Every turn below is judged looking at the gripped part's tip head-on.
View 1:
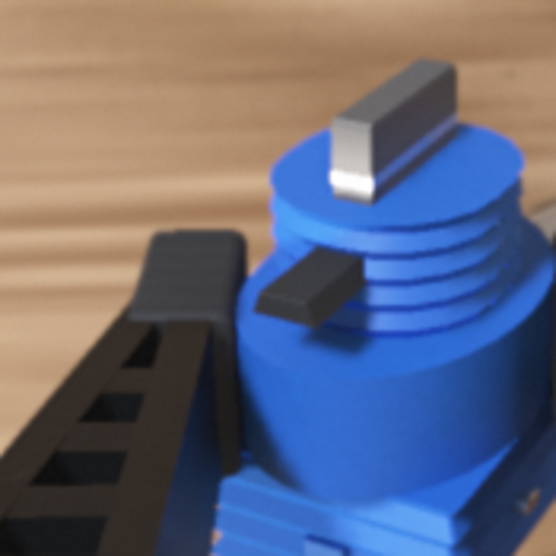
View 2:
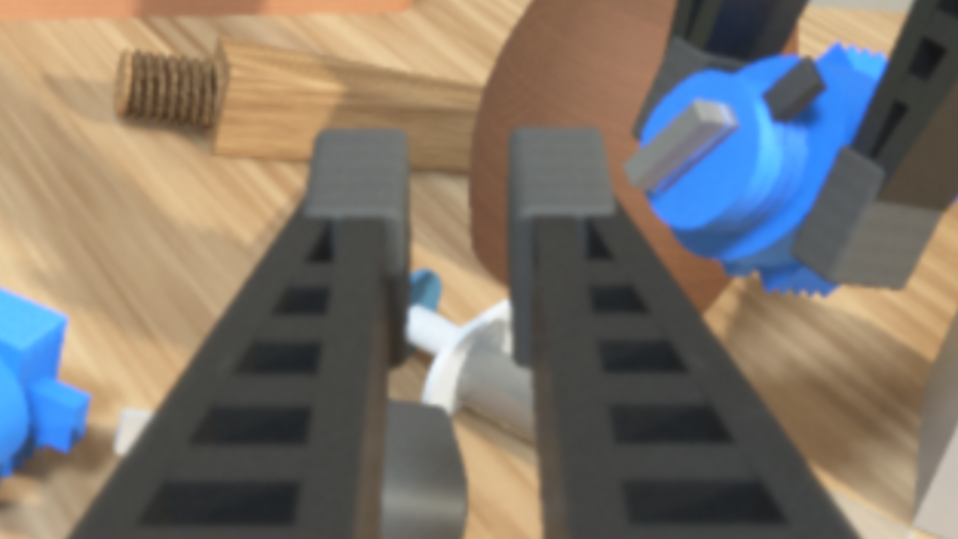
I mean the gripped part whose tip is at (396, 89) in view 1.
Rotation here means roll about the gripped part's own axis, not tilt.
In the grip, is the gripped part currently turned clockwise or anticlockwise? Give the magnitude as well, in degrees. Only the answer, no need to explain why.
Clockwise, 28 degrees

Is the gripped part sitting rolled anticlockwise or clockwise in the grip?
Clockwise
